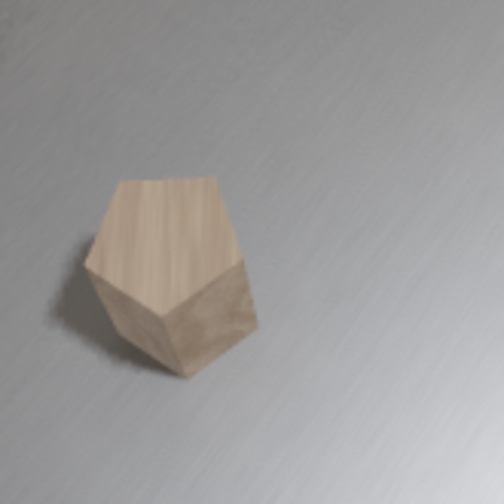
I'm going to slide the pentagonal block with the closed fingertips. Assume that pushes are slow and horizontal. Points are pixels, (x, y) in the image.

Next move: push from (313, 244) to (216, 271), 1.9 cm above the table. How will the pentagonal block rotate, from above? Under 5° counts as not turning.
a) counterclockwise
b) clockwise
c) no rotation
c
